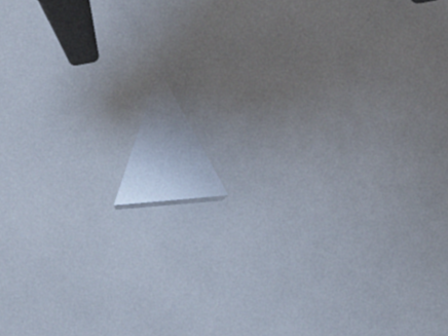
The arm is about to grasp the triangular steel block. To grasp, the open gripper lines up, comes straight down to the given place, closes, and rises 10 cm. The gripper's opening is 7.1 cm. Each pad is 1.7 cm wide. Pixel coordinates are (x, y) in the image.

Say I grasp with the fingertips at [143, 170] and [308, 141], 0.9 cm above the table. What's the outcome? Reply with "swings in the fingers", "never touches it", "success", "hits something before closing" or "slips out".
hits something before closing
